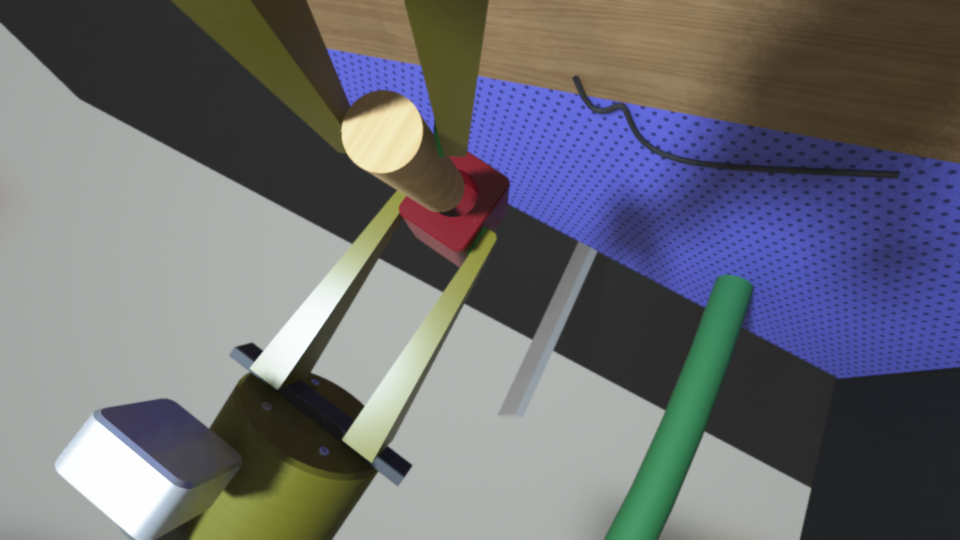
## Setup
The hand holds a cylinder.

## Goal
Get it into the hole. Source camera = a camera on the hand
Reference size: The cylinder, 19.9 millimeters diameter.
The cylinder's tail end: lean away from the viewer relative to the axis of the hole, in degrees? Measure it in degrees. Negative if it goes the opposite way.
-9

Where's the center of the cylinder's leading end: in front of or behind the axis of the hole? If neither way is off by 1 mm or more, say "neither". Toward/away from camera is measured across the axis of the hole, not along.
in front

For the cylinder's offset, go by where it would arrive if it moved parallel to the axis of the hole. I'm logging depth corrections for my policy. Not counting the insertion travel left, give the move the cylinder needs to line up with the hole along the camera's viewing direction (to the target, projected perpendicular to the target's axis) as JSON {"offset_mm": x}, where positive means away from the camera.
{"offset_mm": 4.1}

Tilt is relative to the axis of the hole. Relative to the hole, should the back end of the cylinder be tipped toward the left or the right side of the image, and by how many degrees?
Toward the right side, 6 degrees

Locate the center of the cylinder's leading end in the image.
(440, 187)

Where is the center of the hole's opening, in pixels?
(453, 192)

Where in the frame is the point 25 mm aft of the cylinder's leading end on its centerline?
(427, 175)

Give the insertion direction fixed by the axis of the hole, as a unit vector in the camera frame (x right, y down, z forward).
[0.03, 0.17, 0.98]

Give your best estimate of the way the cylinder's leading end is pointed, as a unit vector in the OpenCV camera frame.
[0.09, 0.00, 1.00]

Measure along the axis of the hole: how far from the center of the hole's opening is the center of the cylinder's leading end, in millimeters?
21.6 mm

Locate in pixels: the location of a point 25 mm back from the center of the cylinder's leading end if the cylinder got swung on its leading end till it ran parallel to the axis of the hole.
(432, 163)

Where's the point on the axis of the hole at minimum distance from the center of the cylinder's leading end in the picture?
(448, 175)

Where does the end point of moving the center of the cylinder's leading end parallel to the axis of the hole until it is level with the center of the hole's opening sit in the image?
(445, 204)
